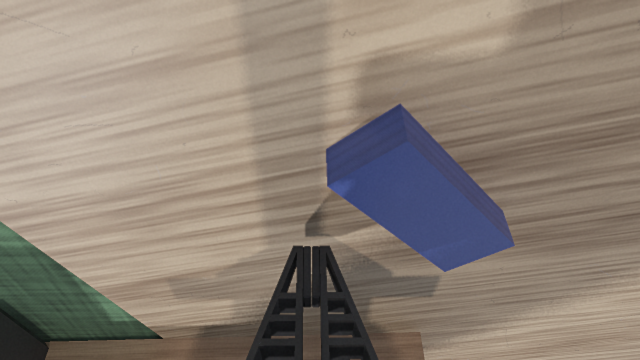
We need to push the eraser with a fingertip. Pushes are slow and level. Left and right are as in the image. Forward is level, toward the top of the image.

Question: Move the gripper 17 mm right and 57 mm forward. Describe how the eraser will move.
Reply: It slides, and turns clockwise by about 35° (seen from above).

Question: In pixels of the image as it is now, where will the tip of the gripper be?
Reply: [390, 106]

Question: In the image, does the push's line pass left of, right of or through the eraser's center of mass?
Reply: Left of it

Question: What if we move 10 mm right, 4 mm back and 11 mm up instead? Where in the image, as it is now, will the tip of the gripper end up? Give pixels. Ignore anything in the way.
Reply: [345, 289]

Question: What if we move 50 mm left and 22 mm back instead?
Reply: [166, 287]
